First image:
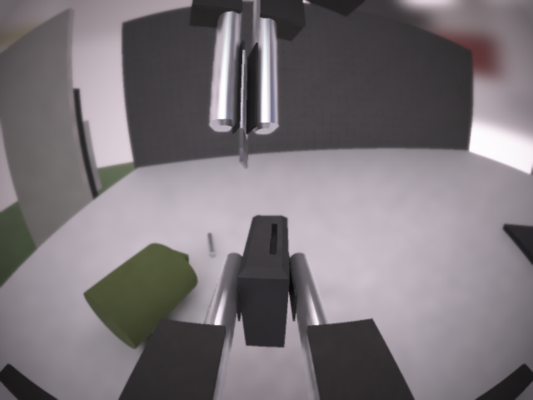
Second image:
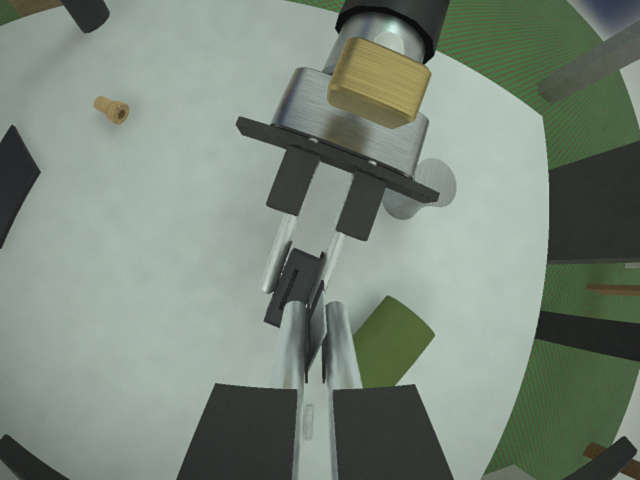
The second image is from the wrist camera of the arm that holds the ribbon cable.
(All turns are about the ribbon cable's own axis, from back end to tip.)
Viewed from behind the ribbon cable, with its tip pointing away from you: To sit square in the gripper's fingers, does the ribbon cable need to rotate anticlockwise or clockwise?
Anticlockwise
